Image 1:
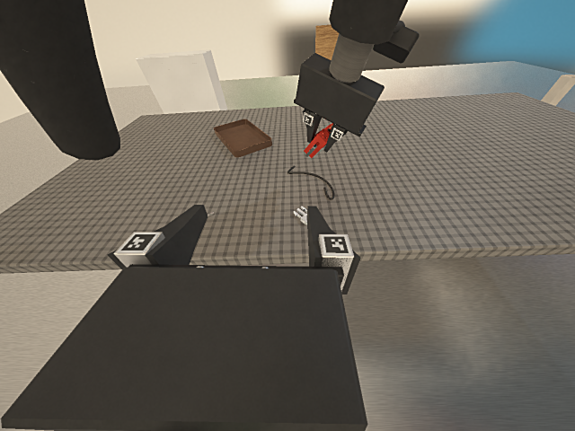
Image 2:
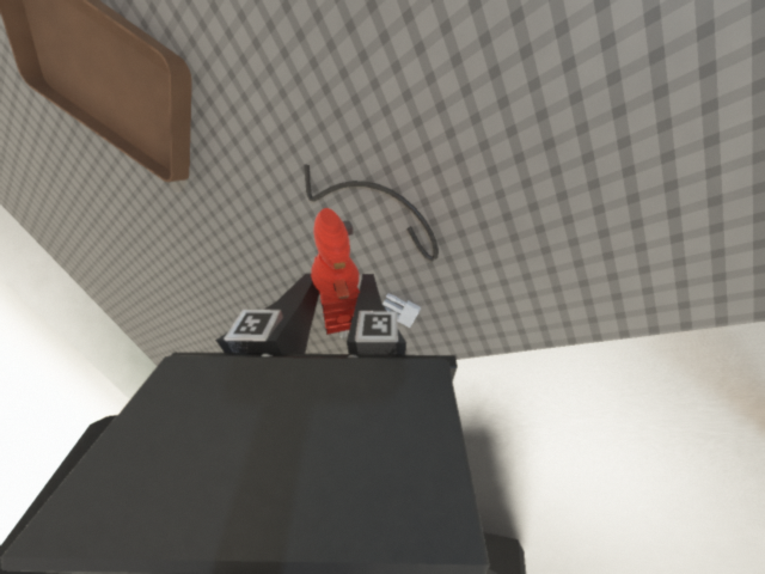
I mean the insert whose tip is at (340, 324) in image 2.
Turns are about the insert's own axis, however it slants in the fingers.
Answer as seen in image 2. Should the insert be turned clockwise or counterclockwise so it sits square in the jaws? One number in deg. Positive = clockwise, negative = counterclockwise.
19
